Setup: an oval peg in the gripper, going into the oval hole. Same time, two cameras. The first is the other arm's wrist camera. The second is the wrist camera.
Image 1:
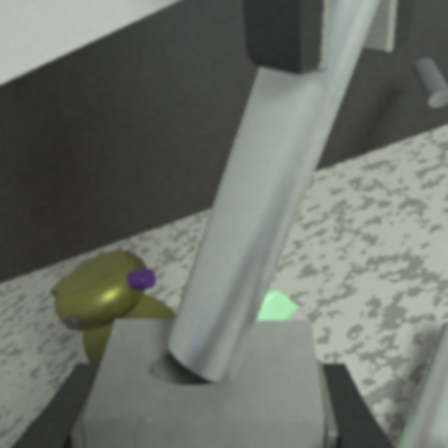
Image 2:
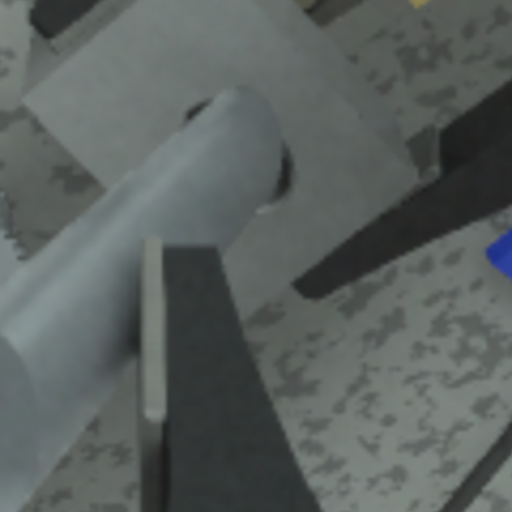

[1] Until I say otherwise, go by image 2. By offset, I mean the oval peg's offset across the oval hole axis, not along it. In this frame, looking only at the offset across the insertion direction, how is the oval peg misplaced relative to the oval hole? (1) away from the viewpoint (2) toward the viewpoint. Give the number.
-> 2
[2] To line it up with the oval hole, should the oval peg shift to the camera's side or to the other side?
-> the other side
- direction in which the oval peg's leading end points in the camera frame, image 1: [-0.32, 0.90, 0.29]
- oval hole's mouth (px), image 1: [193, 364]
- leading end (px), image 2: [241, 149]
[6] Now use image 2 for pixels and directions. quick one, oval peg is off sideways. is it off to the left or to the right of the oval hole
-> to the right
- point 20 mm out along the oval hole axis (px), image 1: [190, 282]
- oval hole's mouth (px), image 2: [237, 156]
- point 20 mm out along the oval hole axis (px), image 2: [247, 225]
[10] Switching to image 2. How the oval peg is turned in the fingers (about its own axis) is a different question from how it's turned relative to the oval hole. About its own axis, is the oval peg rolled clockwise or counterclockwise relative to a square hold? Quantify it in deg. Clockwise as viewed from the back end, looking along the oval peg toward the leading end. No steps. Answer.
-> 1 degree clockwise
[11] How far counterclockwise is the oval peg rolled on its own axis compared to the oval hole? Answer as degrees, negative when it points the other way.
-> -43
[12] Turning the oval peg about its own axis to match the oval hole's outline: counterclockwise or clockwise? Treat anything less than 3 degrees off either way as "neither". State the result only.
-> counterclockwise
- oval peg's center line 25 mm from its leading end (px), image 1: [239, 249]
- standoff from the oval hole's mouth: 0.0036 m
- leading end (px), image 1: [200, 356]
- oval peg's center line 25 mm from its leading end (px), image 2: [193, 200]
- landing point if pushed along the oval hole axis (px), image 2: [240, 138]
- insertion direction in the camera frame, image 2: [0.03, -0.26, 0.97]
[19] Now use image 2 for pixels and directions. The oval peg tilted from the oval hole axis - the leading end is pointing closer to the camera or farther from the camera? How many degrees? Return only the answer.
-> 13 degrees farther
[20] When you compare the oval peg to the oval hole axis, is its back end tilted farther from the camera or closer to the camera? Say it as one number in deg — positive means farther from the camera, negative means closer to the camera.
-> -13
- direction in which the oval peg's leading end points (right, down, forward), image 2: [0.32, -0.08, 0.94]
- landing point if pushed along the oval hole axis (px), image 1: [201, 371]
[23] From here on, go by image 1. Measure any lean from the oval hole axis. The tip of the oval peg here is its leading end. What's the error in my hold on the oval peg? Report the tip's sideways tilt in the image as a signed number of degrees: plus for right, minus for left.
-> -19°
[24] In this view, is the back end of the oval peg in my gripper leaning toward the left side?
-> No
